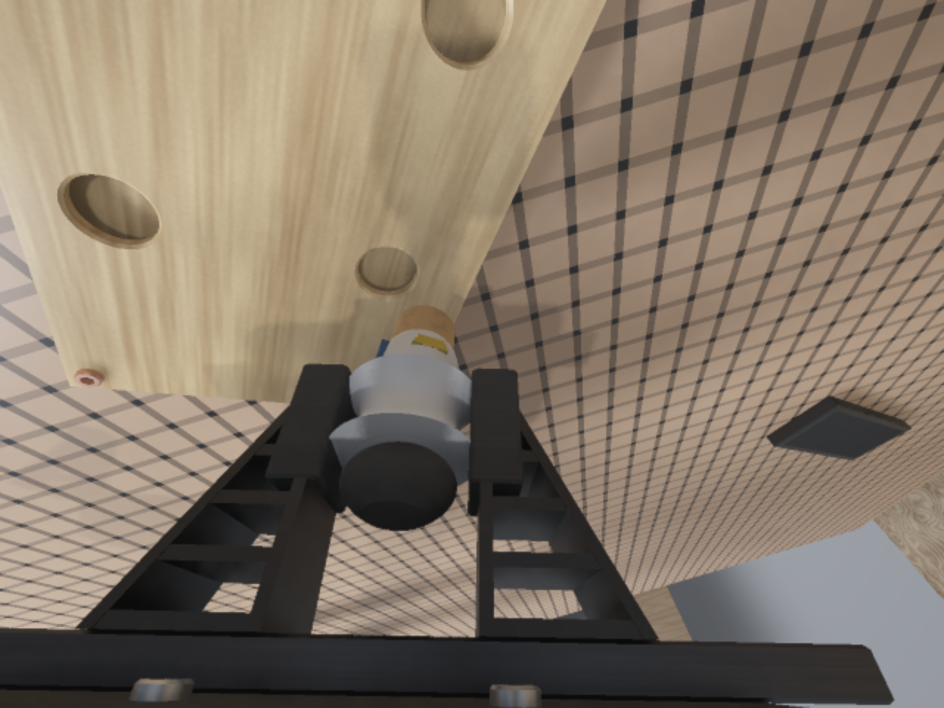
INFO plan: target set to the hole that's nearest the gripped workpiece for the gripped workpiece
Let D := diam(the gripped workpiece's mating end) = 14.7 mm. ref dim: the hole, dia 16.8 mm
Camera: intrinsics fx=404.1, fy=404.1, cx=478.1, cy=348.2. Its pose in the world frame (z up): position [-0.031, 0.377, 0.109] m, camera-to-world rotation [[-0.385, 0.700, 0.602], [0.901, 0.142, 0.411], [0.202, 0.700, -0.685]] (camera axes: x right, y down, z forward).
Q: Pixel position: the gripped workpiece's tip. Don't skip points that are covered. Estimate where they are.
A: (425, 327)

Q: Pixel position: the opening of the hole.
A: (388, 274)

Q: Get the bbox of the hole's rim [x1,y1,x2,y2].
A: [357, 248, 417, 297]

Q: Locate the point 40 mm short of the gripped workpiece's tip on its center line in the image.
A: (400, 476)

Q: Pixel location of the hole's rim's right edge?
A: (417, 271)

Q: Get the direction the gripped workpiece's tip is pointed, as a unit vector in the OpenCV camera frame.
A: [0.01, -0.68, 0.73]

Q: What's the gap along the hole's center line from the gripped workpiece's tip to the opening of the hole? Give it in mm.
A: 25.3 mm

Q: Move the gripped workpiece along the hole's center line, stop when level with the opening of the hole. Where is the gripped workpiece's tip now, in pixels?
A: (415, 269)

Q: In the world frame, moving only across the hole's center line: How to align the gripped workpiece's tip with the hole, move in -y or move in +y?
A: -y

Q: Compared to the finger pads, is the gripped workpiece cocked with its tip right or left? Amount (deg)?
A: 0 deg

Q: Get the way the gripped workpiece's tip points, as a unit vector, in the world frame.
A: [-0.04, 0.21, -0.98]

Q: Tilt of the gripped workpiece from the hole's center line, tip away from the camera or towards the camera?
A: Away

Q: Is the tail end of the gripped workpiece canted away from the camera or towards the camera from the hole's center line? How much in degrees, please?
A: Towards, 2 deg

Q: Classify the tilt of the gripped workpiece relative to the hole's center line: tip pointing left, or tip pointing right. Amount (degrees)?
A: Right, 12 deg

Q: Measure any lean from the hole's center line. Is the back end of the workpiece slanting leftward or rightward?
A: It slants leftward.

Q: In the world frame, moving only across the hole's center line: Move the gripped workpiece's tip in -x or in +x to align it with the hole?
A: +x

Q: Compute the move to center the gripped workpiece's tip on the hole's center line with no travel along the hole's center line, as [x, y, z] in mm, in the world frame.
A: [3.5, -7.1, 0.0]
